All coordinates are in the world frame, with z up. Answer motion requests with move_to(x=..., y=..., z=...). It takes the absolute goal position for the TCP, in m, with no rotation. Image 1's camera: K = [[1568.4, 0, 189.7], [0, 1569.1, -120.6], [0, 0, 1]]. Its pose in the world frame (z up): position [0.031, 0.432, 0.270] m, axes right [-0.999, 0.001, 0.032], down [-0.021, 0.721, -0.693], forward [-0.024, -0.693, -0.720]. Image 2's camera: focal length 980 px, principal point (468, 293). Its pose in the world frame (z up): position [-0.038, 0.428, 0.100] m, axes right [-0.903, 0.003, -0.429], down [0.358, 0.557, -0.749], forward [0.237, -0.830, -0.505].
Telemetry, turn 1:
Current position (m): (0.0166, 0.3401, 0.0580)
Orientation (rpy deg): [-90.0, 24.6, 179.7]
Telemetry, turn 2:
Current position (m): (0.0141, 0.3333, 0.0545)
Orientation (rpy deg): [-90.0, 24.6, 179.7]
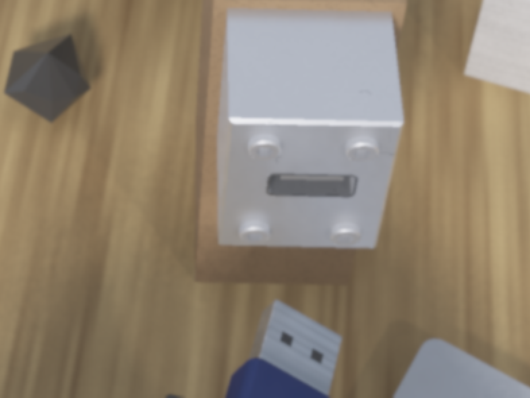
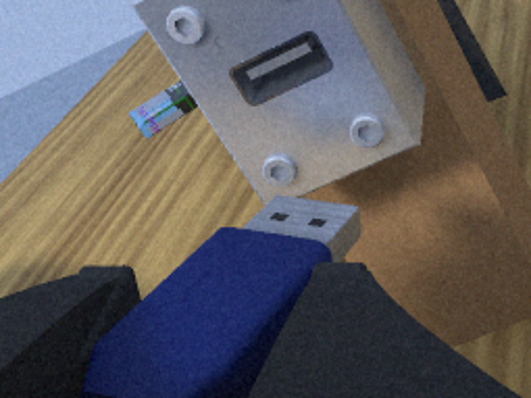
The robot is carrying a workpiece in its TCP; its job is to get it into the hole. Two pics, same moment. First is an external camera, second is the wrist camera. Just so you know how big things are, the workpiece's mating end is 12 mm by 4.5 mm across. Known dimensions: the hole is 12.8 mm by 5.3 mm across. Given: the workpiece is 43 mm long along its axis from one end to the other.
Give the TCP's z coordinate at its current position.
0.0545 m
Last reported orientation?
[-90.0, 24.6, 179.7]
